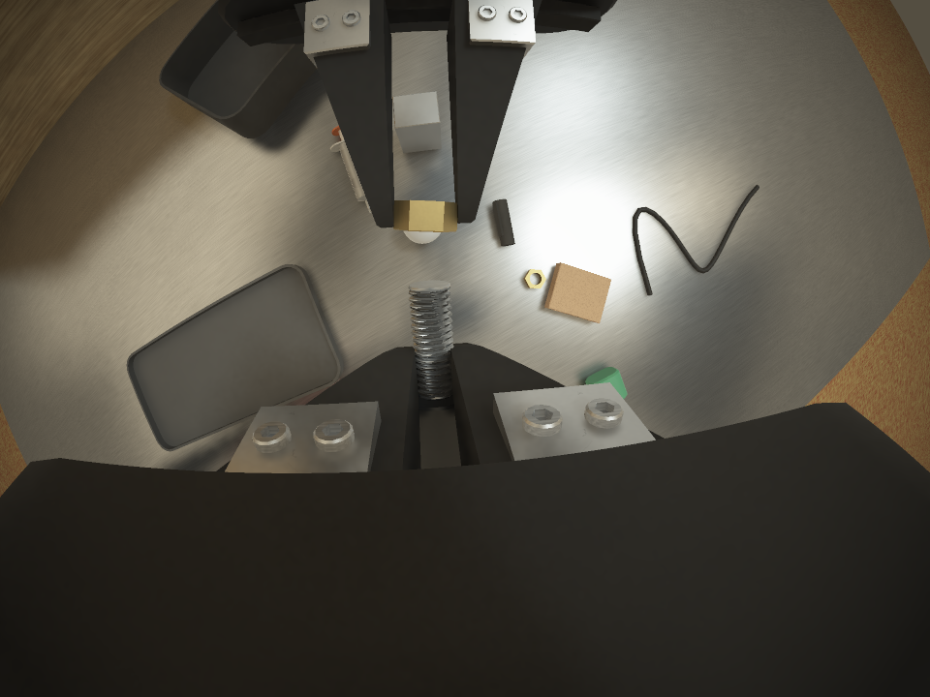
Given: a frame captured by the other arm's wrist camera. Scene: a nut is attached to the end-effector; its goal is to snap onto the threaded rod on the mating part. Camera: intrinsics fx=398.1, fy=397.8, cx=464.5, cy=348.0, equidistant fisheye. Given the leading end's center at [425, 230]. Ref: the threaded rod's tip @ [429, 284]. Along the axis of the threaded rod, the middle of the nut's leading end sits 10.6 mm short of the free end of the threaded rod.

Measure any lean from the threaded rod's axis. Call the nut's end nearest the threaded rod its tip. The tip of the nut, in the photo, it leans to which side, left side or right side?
left

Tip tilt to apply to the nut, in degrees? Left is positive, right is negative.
-5°

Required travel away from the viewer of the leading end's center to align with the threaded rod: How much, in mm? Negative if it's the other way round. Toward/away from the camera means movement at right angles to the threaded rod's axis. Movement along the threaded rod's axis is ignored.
-27.7
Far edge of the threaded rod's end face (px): [428, 280]
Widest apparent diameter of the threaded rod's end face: 42 px
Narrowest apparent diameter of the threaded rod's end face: 8 px
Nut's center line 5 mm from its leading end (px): [425, 213]
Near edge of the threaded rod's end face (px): [429, 288]
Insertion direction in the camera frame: [0.03, 0.94, 0.35]
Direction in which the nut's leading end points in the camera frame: [-0.06, 0.94, 0.33]
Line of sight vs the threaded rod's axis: 79°
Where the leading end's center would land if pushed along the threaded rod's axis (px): [426, 266]
